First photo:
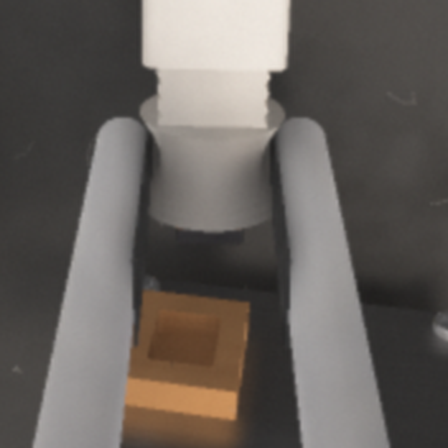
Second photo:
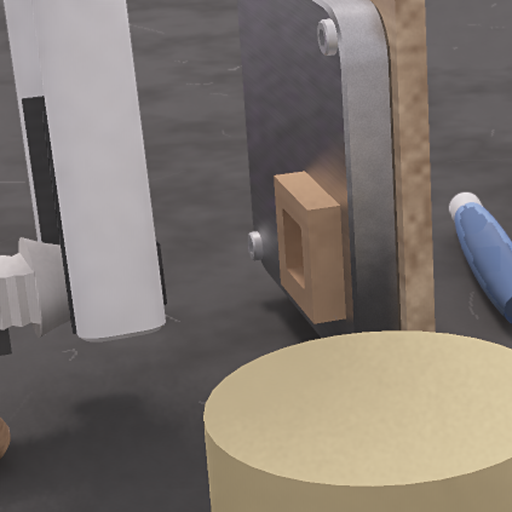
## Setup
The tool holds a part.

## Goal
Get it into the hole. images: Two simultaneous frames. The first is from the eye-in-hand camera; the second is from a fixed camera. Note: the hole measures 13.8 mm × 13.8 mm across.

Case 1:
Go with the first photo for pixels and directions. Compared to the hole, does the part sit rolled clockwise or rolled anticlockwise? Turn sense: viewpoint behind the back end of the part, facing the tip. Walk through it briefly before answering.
Across its tip, its midline runs from (178, 223) to (240, 224)
Matched to the hole, that would run from (178, 220) to (240, 227)
So it's rolled about 8° anticlockwise
Answer: anticlockwise

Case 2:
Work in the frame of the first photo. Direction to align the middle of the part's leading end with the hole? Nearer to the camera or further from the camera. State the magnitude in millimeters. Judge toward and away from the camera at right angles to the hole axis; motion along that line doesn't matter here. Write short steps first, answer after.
The first photo: tip at (209, 223), hole at (185, 337)
The second photo: tip at (157, 268), hole at (293, 248)
Let g be the gap along the axis, d the offset away from the first photo's camera, and s the offset to the right in the first photo
s ≈ 4.4 mm
In the first photo it looks 20.7 mm out along the axis: 0.73 g + 0.68 d - 0.01 s = 20.7
In the second photo it looks -0.2 mm across the axis (down is positive): 0.97 d - 0.22 s = -0.2
Solving: g = 27.7 mm, d = 0.8 mm
Answer: nearer, 0.8 mm

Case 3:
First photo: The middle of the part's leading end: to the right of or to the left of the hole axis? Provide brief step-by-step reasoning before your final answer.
Tip at (209, 223), hole at (185, 337)
Gap along the axis ≈ 27.7 mm
Pushed straight in, it lands at (206, 335)
Its miss has a component of 21.0 px to the right
Scale that way ≈ 4.72 px/mm
Offset = 21.0 / 4.72 = 4.4 mm
Answer: right
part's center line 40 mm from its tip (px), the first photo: (214, 45)
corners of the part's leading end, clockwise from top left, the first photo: (179, 203), (239, 204), (241, 245), (177, 243)
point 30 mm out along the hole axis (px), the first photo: (187, 216)
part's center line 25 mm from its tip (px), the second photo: (33, 286)
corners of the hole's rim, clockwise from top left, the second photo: (282, 207), (301, 227), (304, 290), (286, 268)
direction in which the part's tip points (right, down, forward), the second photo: [0.92, -0.16, 0.36]
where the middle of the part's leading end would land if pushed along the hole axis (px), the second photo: (288, 248)
